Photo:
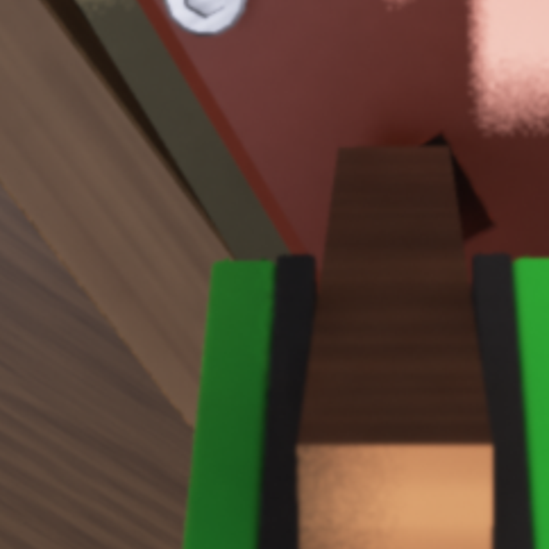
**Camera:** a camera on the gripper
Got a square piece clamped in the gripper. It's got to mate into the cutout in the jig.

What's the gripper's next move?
Twist the square piece 29.2 degrees counterclockwise, as seen from its back end. Shift the square piece 2.2 mm right and 2.6 mm toward the bottom of the picture. Then push it straight in.
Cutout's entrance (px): [420, 206]
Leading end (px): [393, 200]
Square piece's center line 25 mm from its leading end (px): [394, 301]
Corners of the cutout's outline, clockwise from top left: [346, 186], [441, 133], [494, 225], [400, 276]
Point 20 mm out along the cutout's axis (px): [425, 279]
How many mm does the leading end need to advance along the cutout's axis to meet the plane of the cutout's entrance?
Hard to tell when looking along the axis: probably 5 to 20 mm. A side view would help.
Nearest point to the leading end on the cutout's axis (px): [422, 232]
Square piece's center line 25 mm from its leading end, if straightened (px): [394, 301]
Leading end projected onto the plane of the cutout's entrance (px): [393, 175]
